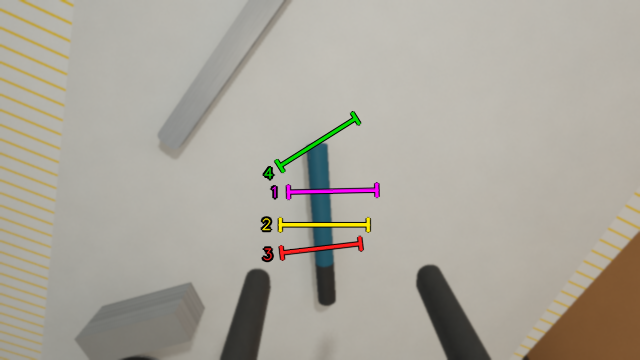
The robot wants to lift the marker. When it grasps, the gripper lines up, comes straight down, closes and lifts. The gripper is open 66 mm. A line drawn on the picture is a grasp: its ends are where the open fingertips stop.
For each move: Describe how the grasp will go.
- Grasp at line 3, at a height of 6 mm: It's held firmly, and lifts cleanly.
